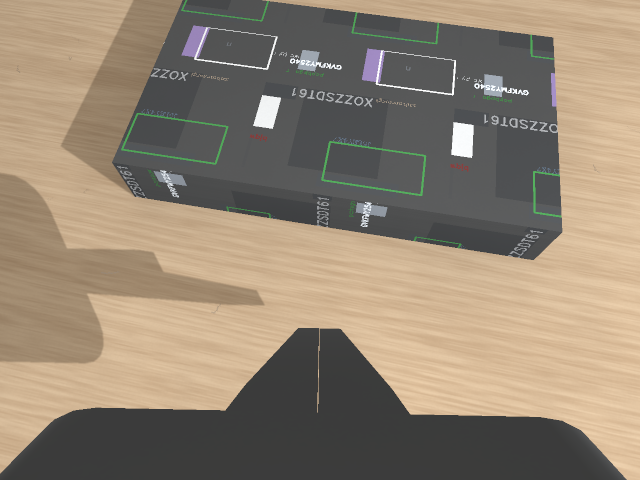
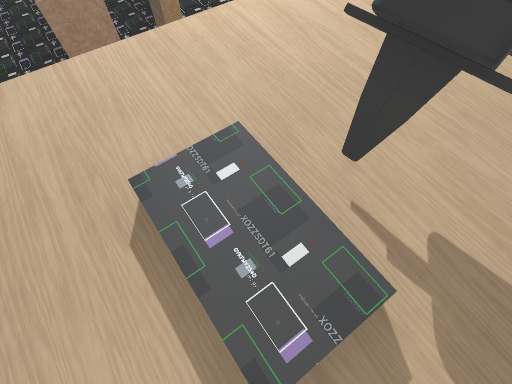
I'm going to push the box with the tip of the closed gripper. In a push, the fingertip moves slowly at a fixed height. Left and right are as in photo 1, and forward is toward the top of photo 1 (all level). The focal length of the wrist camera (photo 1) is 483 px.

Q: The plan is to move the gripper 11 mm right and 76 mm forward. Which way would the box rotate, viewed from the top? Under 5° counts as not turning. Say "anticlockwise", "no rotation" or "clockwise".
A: no rotation

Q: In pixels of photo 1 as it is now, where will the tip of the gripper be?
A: (346, 154)
